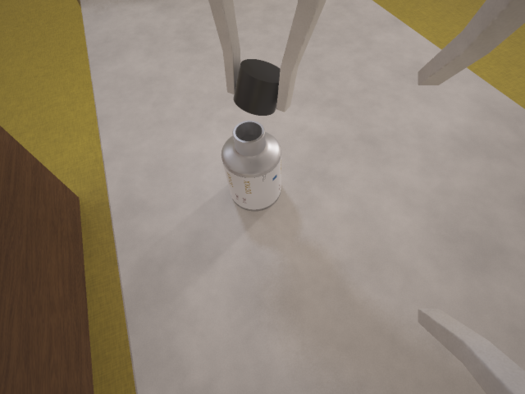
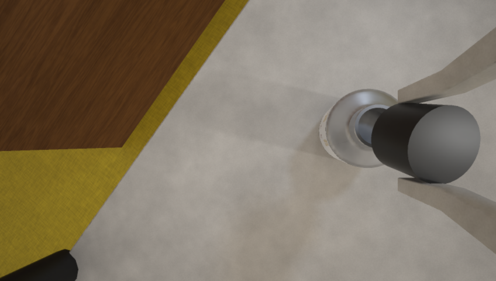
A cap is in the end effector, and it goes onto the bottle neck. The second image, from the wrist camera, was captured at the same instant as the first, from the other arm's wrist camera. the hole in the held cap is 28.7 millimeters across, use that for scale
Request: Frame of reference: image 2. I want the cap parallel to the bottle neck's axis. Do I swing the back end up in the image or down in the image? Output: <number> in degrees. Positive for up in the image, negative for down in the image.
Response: 12
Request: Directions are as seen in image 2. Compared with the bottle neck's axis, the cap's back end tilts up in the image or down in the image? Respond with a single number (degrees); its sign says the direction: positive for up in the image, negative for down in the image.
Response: -12
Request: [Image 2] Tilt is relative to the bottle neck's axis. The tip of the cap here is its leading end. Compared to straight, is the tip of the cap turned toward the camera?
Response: Yes
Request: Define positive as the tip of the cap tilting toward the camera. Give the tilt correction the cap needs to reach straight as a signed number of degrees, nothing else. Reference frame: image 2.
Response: -17
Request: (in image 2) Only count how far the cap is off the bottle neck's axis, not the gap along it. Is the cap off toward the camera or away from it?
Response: away
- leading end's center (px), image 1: (254, 103)
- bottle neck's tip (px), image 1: (248, 131)
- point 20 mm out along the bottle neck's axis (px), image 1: (246, 113)
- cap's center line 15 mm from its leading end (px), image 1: (259, 85)
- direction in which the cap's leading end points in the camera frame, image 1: [-0.26, 0.66, 0.70]
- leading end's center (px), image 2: (401, 136)
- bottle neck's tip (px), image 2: (377, 126)
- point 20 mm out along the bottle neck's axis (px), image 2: (388, 124)
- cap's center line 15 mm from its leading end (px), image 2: (424, 141)
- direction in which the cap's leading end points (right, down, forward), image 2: [-0.14, -0.17, 0.97]
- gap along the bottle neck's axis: 29.6 mm
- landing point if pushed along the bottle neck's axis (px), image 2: (383, 137)
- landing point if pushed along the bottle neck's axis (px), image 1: (257, 131)
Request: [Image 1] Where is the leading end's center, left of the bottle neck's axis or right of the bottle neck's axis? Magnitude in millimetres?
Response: right, 7.2 mm
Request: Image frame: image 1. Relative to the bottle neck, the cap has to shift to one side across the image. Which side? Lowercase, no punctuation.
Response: left
